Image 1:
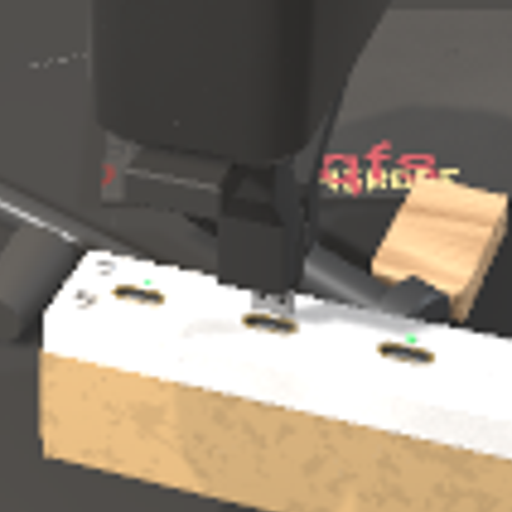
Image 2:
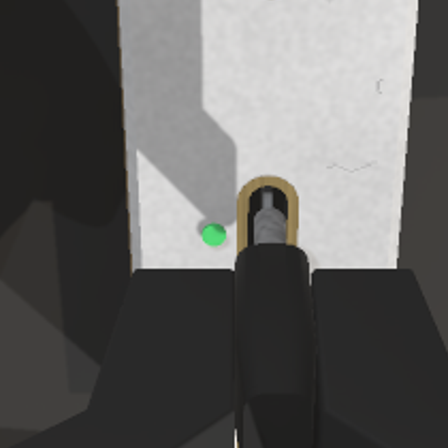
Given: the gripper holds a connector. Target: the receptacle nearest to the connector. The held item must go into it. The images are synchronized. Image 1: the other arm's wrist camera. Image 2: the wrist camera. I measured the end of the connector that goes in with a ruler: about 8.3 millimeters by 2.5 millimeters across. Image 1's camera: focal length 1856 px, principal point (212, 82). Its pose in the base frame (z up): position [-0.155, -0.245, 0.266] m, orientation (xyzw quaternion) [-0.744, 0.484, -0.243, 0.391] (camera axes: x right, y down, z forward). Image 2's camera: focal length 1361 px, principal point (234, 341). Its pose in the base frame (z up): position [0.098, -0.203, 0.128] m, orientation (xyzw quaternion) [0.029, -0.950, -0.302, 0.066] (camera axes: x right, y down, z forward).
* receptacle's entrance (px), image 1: (269, 323)
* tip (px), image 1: (272, 309)
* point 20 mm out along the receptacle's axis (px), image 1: (273, 233)
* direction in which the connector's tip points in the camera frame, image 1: [-0.02, 0.87, 0.49]
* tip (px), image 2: (268, 251)
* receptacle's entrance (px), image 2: (267, 233)
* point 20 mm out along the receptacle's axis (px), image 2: (273, 379)
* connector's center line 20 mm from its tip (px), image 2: (275, 404)
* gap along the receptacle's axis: 3.3 mm
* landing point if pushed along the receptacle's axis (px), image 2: (268, 230)
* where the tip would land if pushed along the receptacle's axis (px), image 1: (271, 324)
